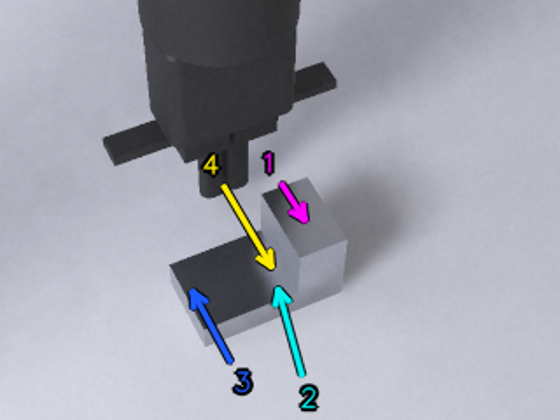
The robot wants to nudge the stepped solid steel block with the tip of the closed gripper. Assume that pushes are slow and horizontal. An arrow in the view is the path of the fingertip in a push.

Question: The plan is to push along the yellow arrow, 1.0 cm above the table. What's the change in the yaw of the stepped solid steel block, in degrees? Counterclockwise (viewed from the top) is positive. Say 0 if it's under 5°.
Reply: 0

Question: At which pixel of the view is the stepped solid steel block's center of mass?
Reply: [273, 262]

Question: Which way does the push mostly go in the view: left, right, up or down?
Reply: down

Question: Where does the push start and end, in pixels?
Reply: From [224, 186] to [271, 266]
